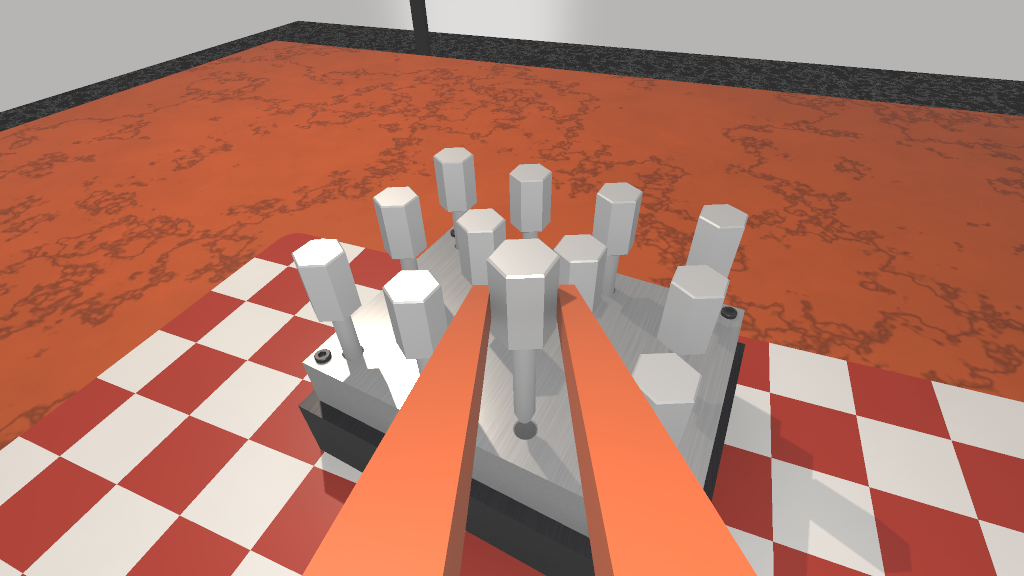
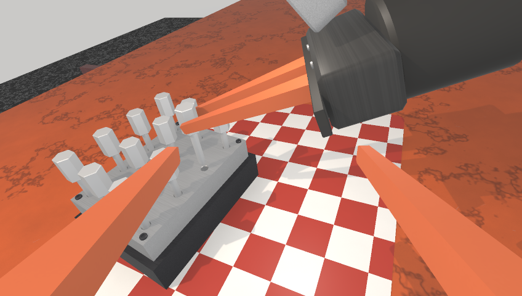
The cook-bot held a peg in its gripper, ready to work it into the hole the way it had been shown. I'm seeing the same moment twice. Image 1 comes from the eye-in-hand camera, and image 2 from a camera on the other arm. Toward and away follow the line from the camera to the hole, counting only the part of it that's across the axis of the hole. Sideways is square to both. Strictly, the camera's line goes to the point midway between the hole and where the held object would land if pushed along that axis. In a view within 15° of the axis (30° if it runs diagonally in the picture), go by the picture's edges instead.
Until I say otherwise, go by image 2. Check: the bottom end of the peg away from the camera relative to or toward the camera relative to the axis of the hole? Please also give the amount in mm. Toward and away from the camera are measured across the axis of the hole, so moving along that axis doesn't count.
Toward, 0.2 mm

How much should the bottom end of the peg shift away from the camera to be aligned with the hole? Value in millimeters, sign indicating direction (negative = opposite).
0.2
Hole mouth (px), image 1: [525, 428]
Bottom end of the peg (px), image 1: [524, 417]
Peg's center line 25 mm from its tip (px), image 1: [524, 366]
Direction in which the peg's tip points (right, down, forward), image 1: [0.02, 0.76, 0.65]
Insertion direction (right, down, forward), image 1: [0.02, 0.76, 0.65]
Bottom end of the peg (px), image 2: [202, 163]
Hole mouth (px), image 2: [204, 168]
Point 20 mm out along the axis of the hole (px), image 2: [199, 152]
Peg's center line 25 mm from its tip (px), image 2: [196, 143]
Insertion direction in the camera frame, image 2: [0.11, 0.78, 0.62]
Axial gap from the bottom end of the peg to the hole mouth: 6.2 mm
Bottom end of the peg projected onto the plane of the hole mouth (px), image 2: [204, 168]
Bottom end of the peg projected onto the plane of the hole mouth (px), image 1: [524, 428]

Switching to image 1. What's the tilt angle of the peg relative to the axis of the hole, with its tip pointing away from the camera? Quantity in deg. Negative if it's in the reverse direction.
0
